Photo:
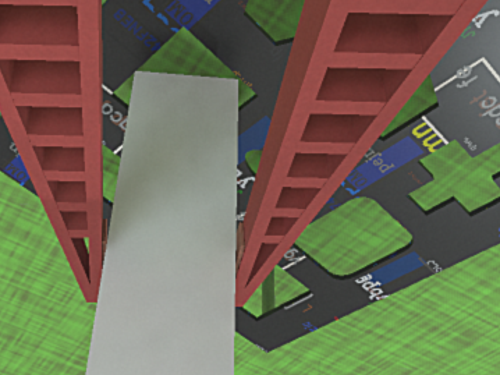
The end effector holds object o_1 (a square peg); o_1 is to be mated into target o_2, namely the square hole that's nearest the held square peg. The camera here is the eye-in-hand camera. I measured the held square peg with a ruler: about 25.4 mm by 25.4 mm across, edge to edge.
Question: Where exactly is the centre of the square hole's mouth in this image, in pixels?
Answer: (183, 95)
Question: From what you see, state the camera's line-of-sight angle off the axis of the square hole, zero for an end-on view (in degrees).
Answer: 35°
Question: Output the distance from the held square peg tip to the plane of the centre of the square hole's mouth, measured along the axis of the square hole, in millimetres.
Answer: 8.5 mm
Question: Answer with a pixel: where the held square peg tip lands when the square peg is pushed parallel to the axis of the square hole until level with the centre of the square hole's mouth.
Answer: (183, 98)
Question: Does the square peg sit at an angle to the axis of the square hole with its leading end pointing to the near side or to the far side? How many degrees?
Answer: 0°
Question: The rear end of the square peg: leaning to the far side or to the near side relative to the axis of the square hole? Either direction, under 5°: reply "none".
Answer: none
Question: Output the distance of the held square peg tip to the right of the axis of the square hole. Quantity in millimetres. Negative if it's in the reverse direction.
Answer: 0.1
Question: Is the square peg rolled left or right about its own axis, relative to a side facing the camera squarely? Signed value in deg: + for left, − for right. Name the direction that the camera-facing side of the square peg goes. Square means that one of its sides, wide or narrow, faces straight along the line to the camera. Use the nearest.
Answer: -1
